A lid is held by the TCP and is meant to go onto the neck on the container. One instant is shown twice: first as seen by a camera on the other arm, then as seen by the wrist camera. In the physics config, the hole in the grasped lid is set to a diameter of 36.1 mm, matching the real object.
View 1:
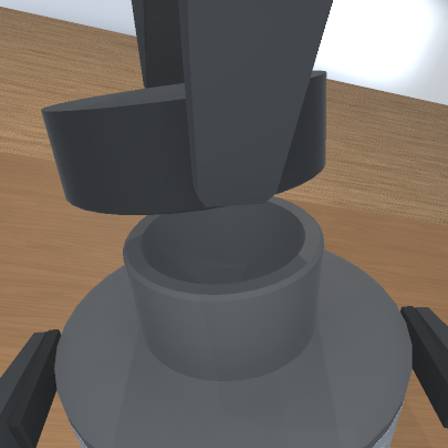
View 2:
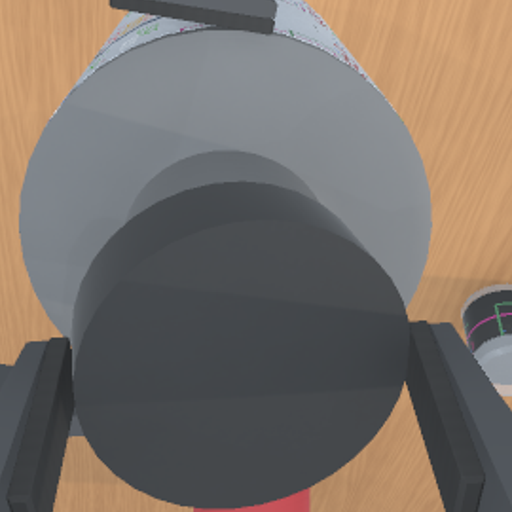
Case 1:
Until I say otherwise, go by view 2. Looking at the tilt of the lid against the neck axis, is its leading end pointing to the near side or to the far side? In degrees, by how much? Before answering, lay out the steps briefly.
Leading end at (228, 326)
10 mm back along its center line: (244, 368)
If it were straight, that would be at (229, 369)
The difference has a component of 0.1 px to the near side
At about 6.89 px/mm, that's 0.1 / 6.89 = 0.0 mm
Its back end leans asin(0.0 / 10) = 0° that way
So: 0 degrees

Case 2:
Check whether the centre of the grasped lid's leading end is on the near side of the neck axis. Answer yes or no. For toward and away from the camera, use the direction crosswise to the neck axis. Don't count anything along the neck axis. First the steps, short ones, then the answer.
View 2: leading end at (228, 326), neck at (227, 305)
View 1: leading end at (194, 173), neck at (221, 234)
Let g be the gap along the axis, d the offset away from view 2's camera, and s the offset to the right in view 2
s ≈ 0.0 mm
In view 2 it looks 2.8 mm out along the axis: 0.5 g + 0.87 d = 2.8
In view 1 it looks 9.9 mm out along the axis: 0.86 g + 0.1 d + 0.51 s = 9.9
Solving: g = 11.9 mm, d = -3.6 mm
So: yes

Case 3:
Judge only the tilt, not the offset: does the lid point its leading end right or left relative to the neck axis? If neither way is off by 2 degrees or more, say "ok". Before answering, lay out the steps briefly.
Leading end at (228, 326)
10 mm back along its center line: (244, 368)
If it were straight, that would be at (229, 369)
The difference has a component of 15.4 px right
At about 8.33 px/mm, that's 15.4 / 8.33 = 1.8 mm
Its back end leans asin(1.8 / 10) = 10° that way, so its leading end points left
So: left
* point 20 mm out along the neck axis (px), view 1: (213, 117)
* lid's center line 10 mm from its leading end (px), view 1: (185, 105)
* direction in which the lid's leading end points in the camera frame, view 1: [0.12, 0.87, 0.48]
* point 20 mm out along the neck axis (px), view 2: (229, 385)
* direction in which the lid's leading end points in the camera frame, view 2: [-0.20, -0.46, 0.87]
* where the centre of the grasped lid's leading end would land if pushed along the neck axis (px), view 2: (227, 283)
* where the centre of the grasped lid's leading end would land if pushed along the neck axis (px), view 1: (201, 237)

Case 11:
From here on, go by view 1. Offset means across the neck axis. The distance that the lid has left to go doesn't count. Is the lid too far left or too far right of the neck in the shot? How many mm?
Left, 3.6 mm

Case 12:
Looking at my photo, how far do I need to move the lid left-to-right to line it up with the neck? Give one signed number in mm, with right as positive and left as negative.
+3.6 mm
